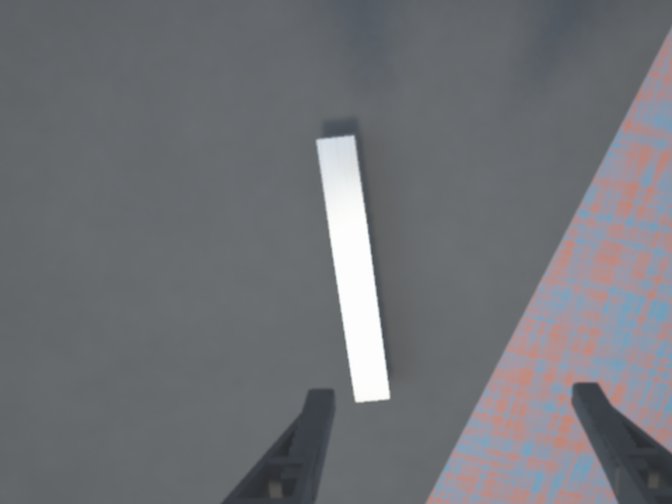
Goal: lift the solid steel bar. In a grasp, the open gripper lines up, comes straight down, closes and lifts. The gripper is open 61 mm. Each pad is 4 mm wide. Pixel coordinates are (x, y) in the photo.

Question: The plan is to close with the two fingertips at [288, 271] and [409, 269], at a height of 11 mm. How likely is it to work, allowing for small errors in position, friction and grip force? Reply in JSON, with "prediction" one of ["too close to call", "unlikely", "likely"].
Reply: {"prediction": "likely"}
